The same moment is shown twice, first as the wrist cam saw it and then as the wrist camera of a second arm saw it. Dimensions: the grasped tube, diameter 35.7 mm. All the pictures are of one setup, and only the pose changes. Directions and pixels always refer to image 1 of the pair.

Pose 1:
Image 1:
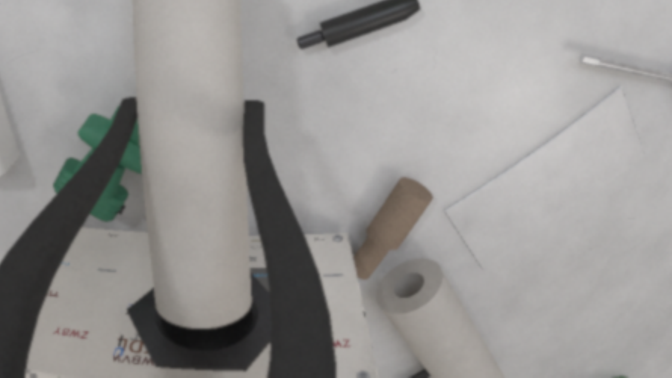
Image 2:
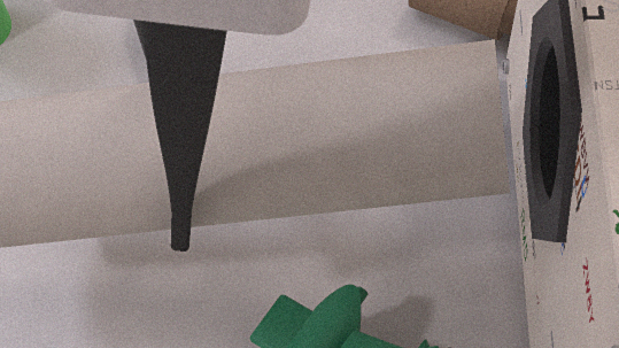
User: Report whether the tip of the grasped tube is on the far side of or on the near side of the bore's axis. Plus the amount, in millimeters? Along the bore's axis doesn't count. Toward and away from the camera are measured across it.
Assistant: Near side, 2.6 mm

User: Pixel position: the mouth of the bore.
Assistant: (206, 314)

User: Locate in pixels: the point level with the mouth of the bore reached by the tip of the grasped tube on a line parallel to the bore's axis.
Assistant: (205, 319)

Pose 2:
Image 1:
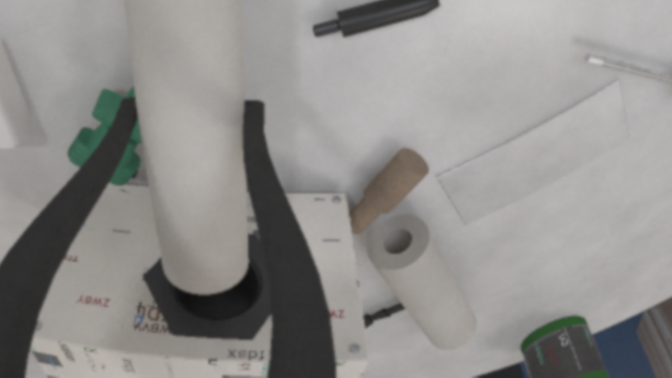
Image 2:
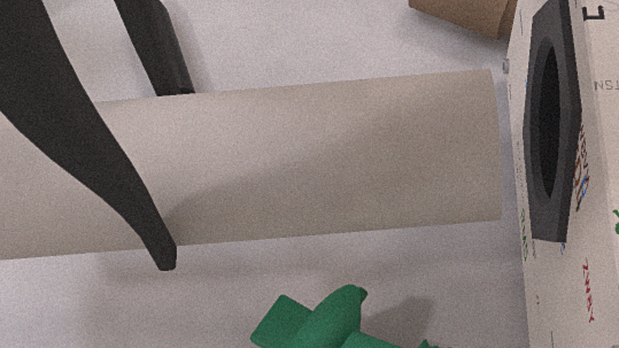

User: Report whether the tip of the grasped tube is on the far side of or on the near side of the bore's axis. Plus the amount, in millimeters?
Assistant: Far side, 3.1 mm

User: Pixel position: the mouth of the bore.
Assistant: (216, 281)

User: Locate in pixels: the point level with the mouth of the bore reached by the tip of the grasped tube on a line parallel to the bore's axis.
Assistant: (206, 275)

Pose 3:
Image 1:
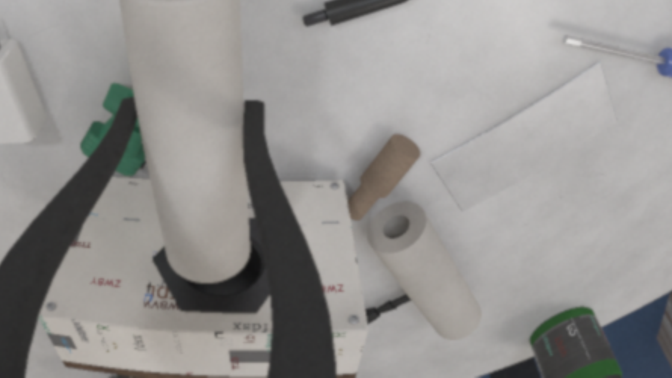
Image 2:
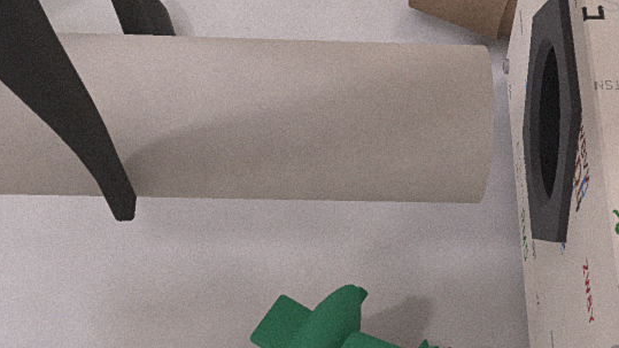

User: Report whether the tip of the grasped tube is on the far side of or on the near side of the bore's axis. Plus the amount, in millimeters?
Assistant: Near side, 5.1 mm

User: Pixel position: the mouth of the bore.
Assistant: (221, 261)

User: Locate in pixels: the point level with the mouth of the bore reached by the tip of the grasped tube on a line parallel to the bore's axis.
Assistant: (210, 270)

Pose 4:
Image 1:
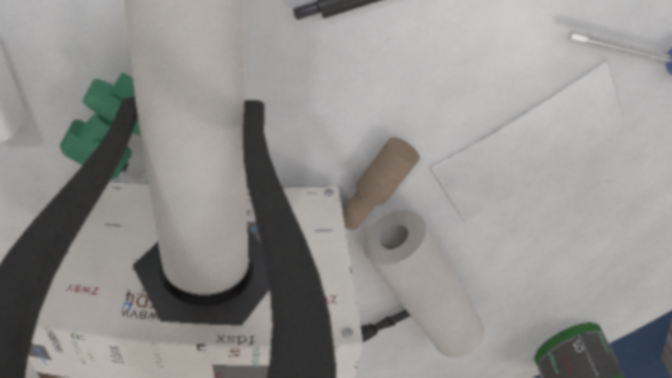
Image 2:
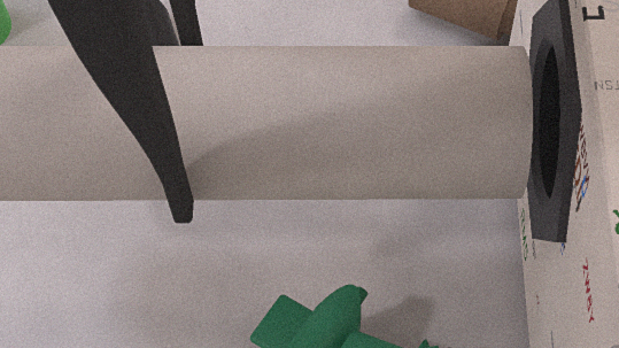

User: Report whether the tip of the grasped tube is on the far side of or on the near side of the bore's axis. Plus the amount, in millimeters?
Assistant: 0.0 mm

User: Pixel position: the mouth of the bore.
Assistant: (206, 269)

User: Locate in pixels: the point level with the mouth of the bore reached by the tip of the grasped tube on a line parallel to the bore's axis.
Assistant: (206, 269)

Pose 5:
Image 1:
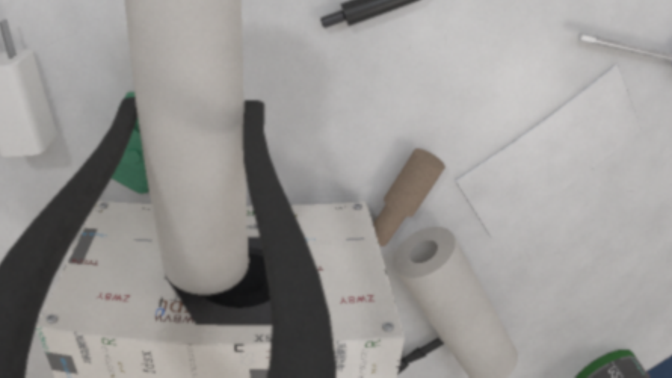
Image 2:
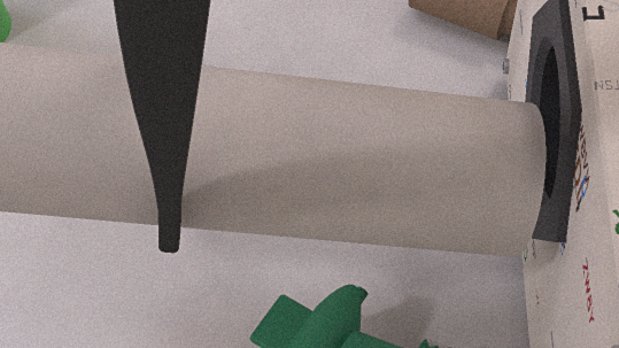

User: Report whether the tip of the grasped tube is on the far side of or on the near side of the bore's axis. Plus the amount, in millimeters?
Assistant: Far side, 3.9 mm

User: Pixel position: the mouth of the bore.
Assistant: (240, 275)

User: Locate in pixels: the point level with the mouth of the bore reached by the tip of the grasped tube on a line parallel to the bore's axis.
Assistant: (206, 271)
